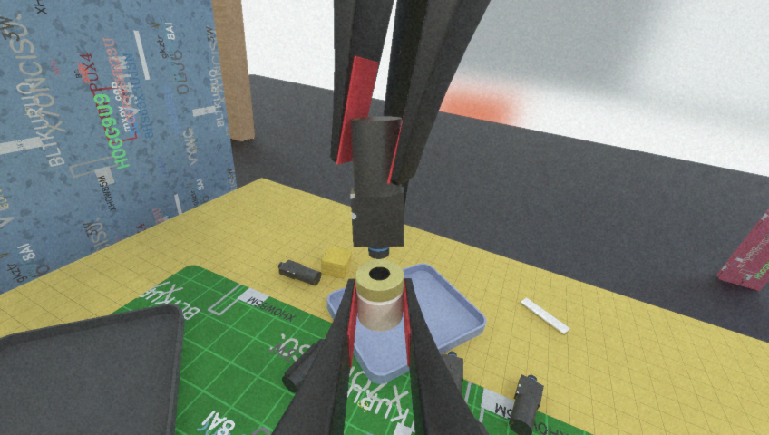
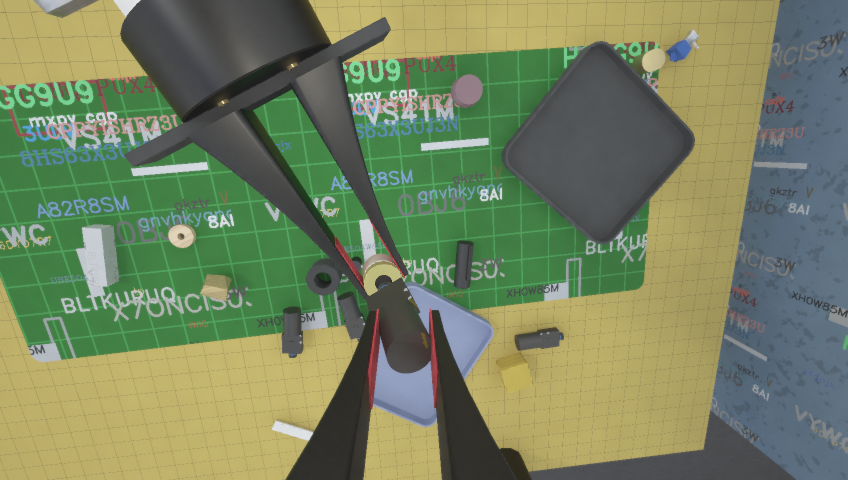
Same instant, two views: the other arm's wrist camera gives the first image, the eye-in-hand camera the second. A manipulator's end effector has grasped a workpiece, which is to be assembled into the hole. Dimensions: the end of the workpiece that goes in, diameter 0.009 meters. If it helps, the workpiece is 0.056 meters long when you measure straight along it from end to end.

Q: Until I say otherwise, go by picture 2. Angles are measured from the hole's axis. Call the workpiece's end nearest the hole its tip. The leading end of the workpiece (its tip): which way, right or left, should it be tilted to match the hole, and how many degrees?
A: Right, 2°
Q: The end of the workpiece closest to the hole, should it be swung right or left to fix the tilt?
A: It should be swung right.
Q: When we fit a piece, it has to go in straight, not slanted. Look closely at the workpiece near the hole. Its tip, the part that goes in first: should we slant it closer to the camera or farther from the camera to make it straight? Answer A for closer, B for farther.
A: B
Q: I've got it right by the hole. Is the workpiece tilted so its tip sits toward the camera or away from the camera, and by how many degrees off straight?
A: Tip toward the camera, 8°
